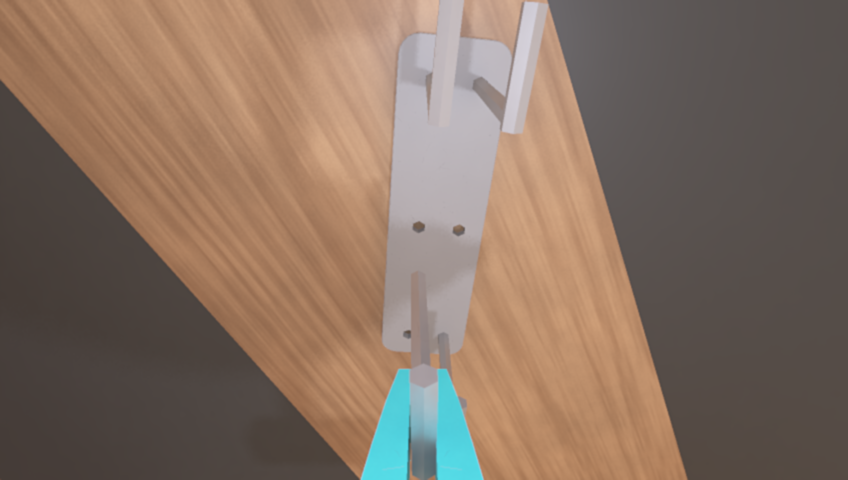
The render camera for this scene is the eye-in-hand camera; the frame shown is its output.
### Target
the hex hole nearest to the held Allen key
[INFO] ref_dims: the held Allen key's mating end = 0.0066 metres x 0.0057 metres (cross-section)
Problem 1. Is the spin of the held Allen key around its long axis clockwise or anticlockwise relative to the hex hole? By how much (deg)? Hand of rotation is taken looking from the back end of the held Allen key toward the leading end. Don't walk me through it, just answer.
5° anticlockwise

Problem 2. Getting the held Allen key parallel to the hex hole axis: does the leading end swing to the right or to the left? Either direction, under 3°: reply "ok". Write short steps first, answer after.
Leading end at (418, 276)
50 mm back along its center line: (421, 370)
If it were straight, that would be at (417, 369)
The difference has a component of 3.9 px to the right
At about 3.4 px/mm, that's 3.9 / 3.4 = 1.1 mm
Its back end leans asin(1.1 / 50) = 1° that way, so its leading end points to the left
Final answer: ok
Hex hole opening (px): (418, 227)
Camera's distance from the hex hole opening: 20.4 cm
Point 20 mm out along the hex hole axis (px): (418, 246)
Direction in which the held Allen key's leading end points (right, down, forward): [-0.03, -0.47, 0.88]
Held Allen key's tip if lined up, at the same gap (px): (418, 275)
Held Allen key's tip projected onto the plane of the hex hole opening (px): (418, 228)
